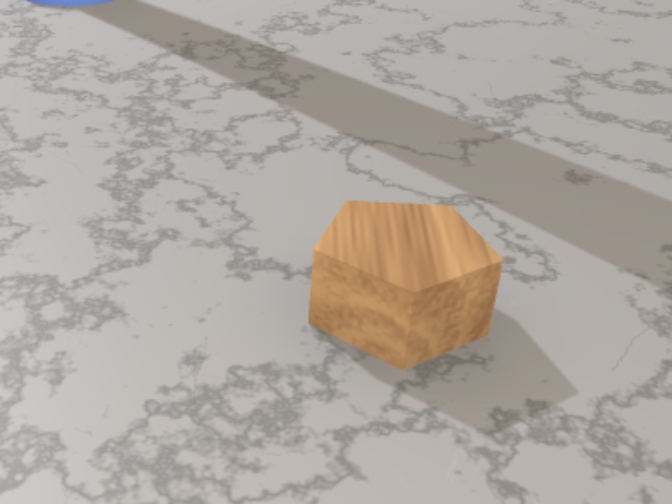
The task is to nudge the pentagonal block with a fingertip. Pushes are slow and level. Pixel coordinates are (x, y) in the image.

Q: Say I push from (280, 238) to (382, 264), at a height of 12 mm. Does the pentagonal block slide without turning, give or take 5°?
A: No
